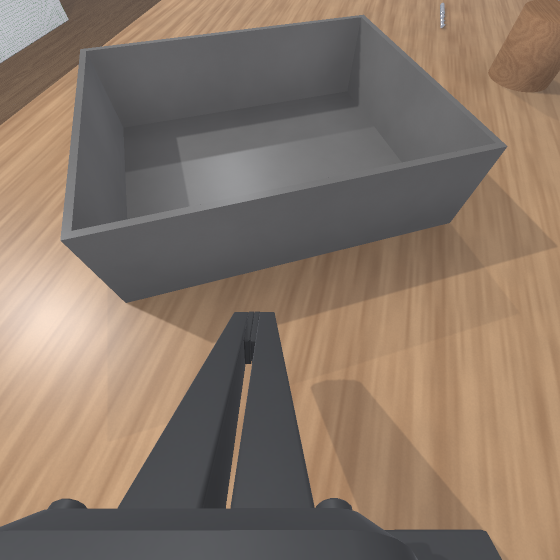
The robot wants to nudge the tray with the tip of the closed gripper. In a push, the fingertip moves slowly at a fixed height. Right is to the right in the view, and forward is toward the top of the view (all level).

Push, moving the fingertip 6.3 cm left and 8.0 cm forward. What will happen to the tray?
It slides, and turns clockwise by about 20° (seen from above).

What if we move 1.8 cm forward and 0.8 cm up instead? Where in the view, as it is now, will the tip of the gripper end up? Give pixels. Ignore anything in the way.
(255, 275)
